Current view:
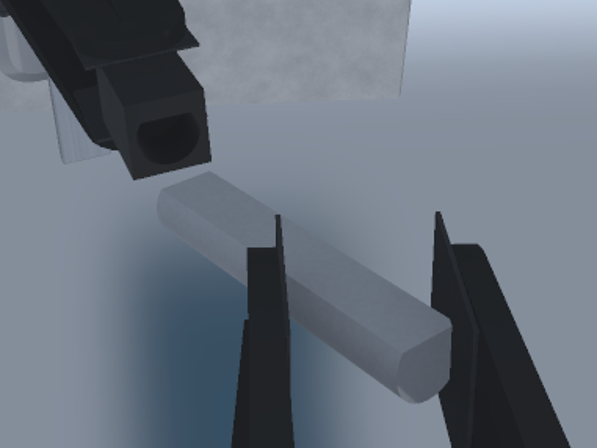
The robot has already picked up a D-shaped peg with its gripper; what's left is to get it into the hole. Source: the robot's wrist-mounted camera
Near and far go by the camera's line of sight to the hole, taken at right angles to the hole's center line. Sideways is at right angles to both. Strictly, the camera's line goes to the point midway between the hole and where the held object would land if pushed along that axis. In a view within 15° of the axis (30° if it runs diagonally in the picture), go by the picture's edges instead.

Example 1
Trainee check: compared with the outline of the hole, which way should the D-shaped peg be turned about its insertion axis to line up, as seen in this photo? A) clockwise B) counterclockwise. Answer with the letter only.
B
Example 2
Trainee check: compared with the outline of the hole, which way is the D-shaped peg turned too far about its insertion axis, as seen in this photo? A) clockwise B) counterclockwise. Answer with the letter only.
A
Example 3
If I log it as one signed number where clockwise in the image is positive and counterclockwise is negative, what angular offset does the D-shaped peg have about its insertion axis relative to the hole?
4°
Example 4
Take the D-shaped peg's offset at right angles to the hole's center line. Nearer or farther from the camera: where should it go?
farther
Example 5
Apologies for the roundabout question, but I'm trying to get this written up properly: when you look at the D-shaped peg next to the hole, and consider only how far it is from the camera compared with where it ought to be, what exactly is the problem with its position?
It's too close to the camera
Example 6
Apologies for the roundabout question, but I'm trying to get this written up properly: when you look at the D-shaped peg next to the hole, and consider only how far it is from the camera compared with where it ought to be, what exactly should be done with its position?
Move it farther from the camera
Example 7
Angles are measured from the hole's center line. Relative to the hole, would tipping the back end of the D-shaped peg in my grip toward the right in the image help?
No
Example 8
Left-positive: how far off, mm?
3 mm
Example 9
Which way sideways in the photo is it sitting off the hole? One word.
left
